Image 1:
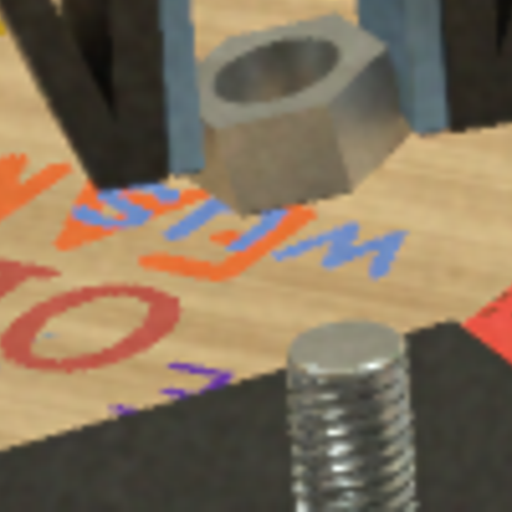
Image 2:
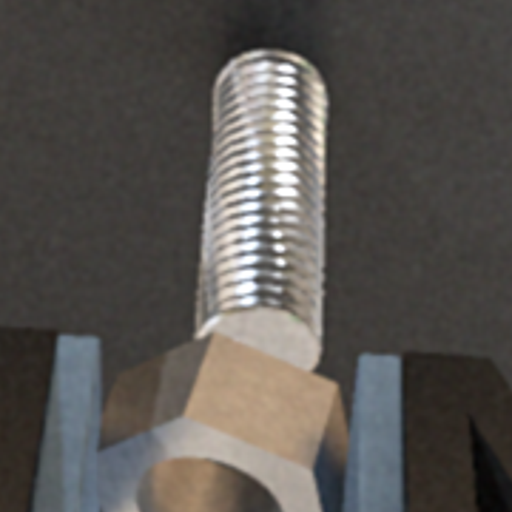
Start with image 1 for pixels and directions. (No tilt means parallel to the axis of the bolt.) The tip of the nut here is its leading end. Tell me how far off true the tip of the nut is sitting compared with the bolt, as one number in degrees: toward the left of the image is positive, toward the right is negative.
-11°
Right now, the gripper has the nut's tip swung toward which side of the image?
Right
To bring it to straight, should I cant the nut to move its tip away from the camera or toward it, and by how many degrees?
Tip toward the camera, 3°
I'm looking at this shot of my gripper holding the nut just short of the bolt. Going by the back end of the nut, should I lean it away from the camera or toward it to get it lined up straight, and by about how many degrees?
Away from the camera, 3°
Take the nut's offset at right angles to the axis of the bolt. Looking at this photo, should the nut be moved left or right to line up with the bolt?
It should be moved right.
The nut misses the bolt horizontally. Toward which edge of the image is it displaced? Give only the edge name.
left
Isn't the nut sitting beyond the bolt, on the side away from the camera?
Yes
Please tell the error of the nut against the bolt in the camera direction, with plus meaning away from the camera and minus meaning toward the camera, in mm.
+5 mm
